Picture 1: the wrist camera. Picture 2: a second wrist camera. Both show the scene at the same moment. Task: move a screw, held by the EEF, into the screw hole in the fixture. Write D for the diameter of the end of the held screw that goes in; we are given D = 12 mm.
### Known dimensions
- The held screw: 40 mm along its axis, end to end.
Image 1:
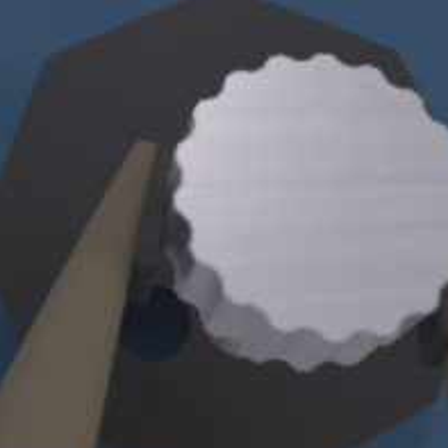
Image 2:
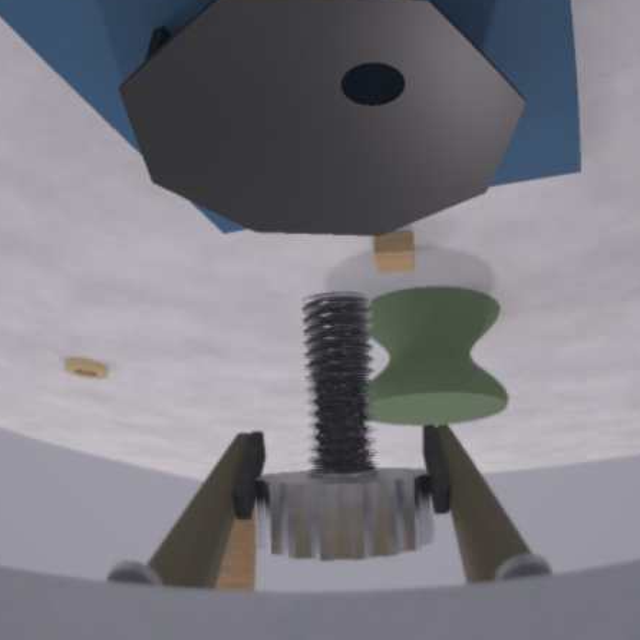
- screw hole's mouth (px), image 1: (152, 322)
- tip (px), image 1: (244, 314)
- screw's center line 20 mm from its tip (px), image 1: (279, 263)
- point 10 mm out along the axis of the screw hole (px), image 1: (159, 318)
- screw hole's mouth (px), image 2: (373, 84)
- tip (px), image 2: (336, 298)
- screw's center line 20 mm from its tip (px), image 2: (341, 418)
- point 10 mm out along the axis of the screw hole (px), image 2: (374, 121)
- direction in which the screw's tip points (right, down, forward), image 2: [-0.03, -0.96, 0.27]
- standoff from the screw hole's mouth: 48.3 mm
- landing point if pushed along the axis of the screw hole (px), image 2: (338, 83)
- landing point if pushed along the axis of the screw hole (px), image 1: (191, 335)
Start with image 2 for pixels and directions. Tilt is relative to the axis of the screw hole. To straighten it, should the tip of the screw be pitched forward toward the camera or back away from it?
The tip should be pitched back away from the camera.
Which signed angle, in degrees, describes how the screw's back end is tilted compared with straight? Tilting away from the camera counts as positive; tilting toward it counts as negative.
+12°
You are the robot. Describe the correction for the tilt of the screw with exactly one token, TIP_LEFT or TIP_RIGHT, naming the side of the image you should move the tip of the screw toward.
TIP_RIGHT
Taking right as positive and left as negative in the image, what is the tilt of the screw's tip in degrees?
-3°
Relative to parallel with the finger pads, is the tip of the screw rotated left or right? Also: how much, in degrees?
0 degrees
